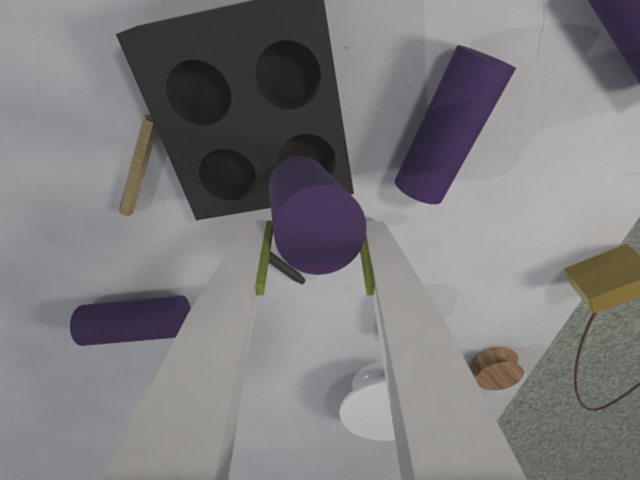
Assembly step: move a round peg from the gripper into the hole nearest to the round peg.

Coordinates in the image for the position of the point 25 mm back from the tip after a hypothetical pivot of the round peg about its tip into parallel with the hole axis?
(297, 213)
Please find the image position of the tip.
(299, 186)
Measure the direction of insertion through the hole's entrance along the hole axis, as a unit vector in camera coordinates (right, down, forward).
[-0.01, -0.58, 0.82]
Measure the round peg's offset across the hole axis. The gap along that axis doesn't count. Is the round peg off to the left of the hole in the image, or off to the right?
It's off to the left.
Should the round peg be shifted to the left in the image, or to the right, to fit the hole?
It should be shifted to the right.
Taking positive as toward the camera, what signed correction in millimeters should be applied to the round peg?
+4.6 mm
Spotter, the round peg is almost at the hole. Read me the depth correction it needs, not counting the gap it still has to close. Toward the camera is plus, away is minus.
+4.6 mm
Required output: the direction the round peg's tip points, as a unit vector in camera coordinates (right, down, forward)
[-0.14, -0.31, 0.94]
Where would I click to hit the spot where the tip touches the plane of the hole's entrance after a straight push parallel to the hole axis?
(300, 169)
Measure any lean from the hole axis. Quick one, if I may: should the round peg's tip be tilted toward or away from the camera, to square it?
Toward
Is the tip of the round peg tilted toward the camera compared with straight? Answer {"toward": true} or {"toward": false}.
{"toward": false}
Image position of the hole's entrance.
(307, 161)
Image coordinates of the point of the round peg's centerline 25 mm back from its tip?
(304, 197)
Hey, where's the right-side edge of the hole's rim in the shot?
(335, 163)
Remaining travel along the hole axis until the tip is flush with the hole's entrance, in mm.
19.4 mm
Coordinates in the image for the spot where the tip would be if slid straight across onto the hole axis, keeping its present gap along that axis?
(306, 178)
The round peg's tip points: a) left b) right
a
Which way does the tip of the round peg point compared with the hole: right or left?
Left
